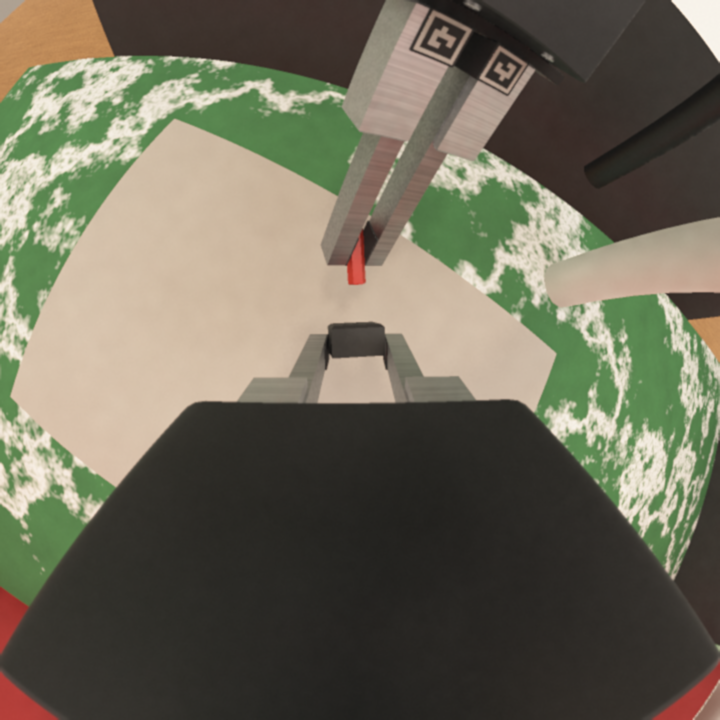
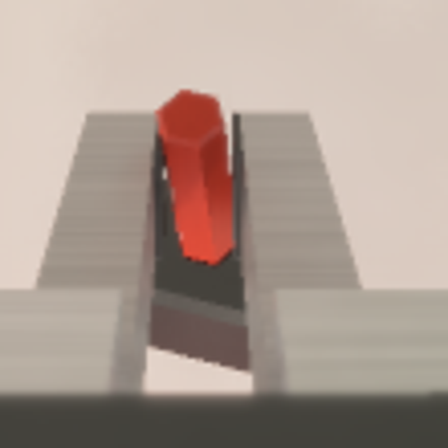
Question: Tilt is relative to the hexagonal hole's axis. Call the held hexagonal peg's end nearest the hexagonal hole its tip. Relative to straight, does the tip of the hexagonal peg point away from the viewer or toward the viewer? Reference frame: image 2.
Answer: away

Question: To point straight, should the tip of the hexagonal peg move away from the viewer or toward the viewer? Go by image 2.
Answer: toward

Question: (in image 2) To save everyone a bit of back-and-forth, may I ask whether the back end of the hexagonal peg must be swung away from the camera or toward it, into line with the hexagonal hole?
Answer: Away

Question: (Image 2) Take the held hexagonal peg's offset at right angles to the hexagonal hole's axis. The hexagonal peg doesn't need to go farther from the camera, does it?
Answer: Yes, it does.

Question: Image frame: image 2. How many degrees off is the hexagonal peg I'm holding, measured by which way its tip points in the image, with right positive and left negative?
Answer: 5°

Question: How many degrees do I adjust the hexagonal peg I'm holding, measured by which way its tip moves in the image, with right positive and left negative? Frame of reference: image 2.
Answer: -5°

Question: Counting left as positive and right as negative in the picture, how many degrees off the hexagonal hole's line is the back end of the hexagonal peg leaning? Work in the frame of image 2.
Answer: 5°
